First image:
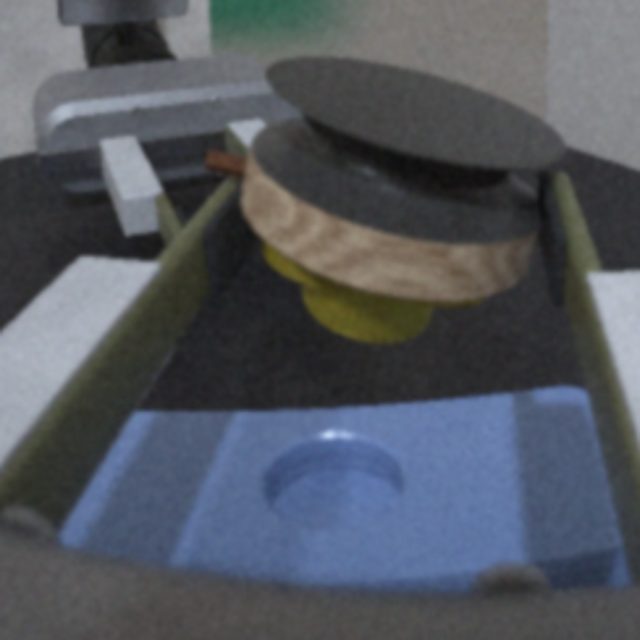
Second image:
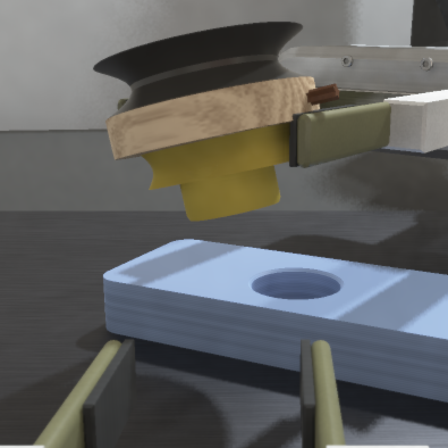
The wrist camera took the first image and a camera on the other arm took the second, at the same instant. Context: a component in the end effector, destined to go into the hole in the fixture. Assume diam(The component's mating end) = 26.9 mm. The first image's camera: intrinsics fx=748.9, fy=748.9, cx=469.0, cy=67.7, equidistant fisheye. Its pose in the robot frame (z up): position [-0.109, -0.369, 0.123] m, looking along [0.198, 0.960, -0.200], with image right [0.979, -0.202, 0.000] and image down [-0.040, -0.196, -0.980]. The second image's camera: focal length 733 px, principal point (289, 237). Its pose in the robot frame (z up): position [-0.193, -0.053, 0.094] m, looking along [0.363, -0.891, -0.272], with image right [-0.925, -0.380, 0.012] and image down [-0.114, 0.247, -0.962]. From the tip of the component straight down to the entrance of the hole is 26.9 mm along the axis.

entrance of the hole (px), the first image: (332, 477)
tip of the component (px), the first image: (365, 307)
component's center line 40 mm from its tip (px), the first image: (410, 129)
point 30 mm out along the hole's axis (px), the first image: (318, 355)
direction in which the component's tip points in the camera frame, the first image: [-0.26, 0.95, 0.19]
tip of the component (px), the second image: (234, 210)
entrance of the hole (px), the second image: (295, 282)
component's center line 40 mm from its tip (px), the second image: (203, 68)
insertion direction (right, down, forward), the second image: [-0.01, 0.96, 0.27]
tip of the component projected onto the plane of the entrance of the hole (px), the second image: (235, 300)
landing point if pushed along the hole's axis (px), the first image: (372, 409)
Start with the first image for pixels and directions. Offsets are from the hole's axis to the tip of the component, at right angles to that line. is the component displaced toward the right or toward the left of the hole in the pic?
toward the right
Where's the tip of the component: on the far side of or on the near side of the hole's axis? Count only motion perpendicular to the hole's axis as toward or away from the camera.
far side
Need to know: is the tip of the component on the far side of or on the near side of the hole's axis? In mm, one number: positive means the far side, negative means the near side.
22.2
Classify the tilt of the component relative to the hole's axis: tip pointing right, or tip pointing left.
left
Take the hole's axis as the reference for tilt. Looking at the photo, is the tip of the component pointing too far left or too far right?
It's pointing too far left.
